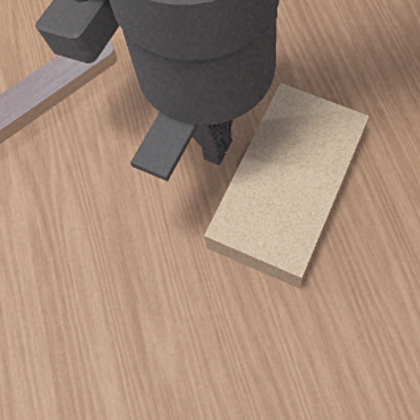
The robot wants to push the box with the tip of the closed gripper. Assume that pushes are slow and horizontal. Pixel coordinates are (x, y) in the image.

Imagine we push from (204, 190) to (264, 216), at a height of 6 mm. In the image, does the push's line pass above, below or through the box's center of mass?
Below it

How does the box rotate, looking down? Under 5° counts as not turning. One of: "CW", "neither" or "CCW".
CCW
